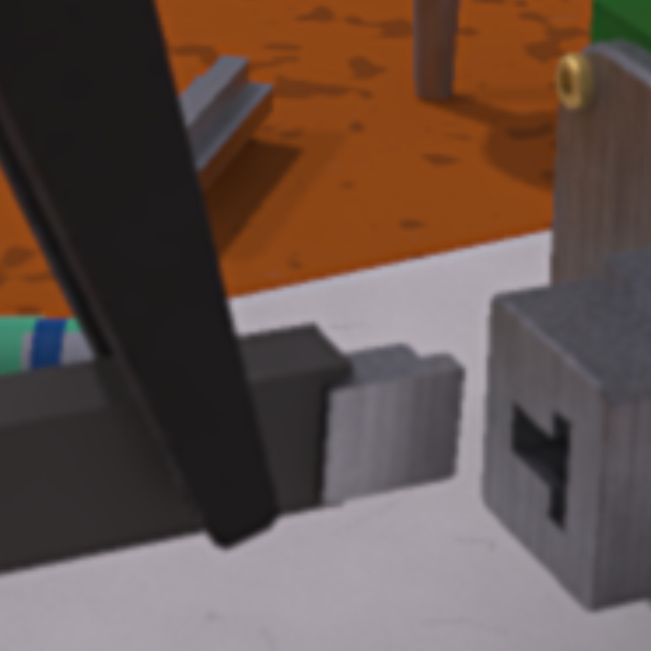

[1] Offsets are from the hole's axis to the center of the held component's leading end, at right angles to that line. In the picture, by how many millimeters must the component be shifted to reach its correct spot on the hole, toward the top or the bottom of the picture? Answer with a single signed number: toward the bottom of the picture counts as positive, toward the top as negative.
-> +7 mm
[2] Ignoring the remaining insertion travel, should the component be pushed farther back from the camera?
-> Yes.
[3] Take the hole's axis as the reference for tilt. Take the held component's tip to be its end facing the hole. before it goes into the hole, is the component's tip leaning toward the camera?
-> no
